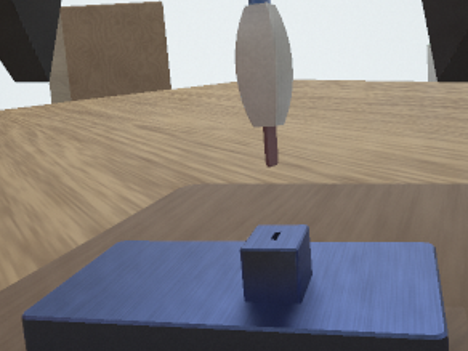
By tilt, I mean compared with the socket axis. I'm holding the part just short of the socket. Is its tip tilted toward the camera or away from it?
Toward the camera.
